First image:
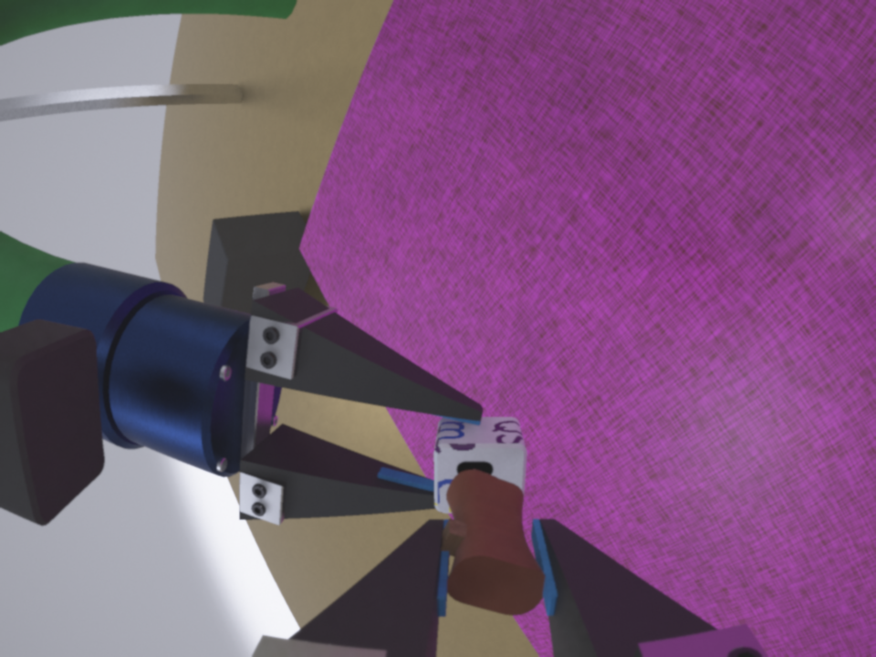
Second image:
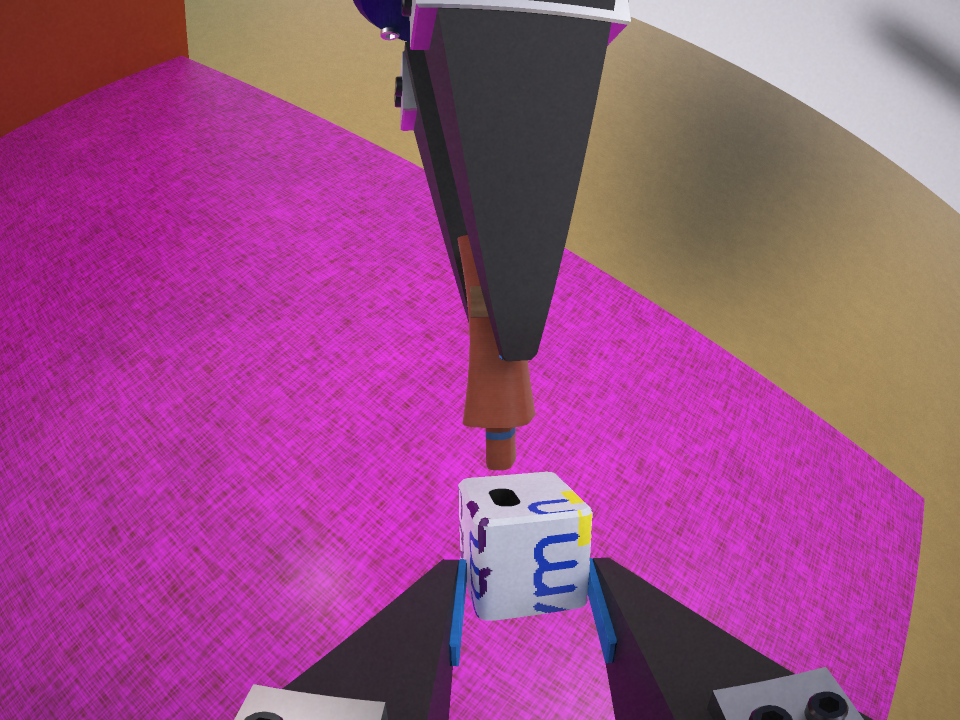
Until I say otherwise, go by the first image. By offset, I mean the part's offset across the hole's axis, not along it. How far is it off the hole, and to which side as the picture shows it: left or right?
2.2 mm to the right
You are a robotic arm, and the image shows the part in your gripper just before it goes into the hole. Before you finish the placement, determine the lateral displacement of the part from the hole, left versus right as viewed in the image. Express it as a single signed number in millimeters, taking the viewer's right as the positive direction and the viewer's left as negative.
+2.2 mm
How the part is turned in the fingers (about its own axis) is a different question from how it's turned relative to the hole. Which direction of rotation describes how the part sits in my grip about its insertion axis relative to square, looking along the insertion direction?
Clockwise
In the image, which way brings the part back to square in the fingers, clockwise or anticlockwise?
anticlockwise
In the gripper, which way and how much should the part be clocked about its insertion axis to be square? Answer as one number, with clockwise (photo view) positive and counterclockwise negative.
-23°
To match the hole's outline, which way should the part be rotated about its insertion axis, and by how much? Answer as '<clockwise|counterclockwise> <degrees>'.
counterclockwise 23
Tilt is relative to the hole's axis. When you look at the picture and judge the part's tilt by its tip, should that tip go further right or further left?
The tip should go further right.
